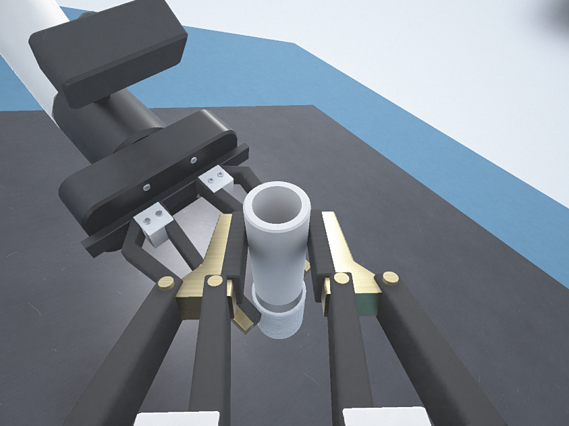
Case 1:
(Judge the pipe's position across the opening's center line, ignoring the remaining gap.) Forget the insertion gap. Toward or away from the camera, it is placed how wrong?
Too much toward the camera
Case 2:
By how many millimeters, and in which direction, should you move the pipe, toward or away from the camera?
2.6 mm away from the camera
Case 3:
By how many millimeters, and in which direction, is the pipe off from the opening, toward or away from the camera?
2.6 mm toward the camera
